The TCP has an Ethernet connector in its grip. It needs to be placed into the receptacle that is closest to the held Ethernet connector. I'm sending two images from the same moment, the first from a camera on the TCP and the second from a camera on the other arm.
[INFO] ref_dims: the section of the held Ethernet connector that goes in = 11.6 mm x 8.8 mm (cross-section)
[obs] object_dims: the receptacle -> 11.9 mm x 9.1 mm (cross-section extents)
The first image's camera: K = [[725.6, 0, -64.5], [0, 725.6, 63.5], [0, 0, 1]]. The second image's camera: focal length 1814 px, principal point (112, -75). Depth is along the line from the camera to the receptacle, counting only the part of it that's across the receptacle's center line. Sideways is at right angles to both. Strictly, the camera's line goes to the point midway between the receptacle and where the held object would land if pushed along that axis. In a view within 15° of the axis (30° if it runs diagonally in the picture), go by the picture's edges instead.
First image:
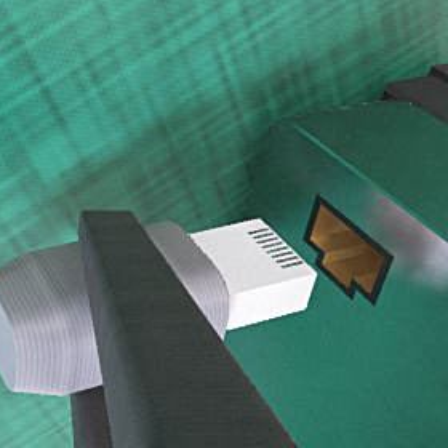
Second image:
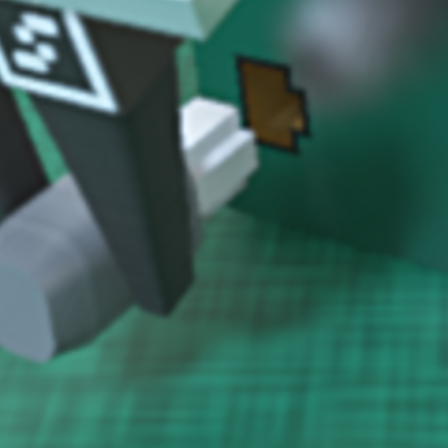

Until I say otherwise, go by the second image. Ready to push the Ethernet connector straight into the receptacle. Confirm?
Yes. It's lined up and straight, so slide it straight in.
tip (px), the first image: (283, 261)
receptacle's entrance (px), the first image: (345, 247)
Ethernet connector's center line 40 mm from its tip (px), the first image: (23, 326)
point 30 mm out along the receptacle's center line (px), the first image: (164, 291)
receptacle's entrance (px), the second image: (267, 104)
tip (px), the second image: (222, 140)
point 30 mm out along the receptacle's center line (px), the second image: (137, 209)
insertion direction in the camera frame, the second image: [0.61, -0.38, 0.69]
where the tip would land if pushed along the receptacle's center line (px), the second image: (266, 104)
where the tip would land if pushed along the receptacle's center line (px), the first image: (344, 246)
